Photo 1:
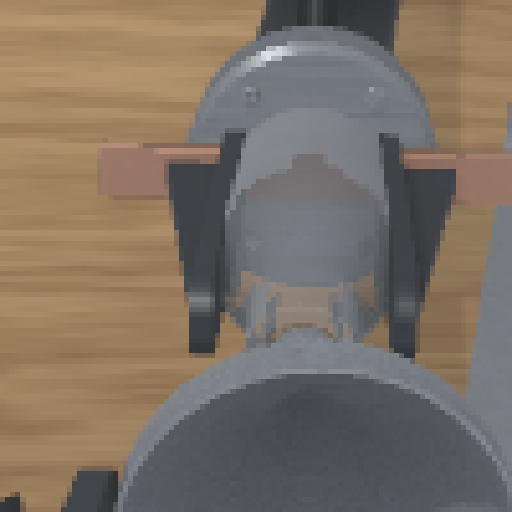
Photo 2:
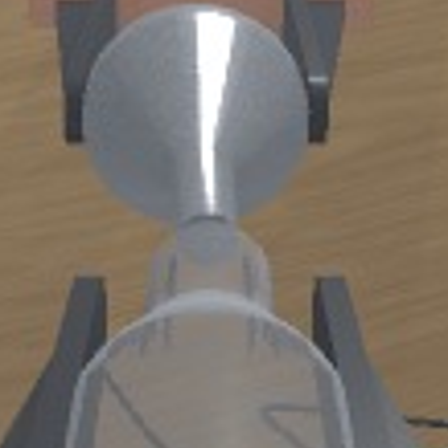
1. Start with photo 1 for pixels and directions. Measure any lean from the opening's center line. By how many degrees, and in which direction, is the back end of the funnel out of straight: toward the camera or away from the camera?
2°, toward the camera

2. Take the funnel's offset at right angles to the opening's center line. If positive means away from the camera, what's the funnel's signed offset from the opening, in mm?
-4 mm

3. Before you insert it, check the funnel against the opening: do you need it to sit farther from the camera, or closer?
Farther

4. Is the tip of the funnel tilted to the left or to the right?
The tip is tilted to the left.
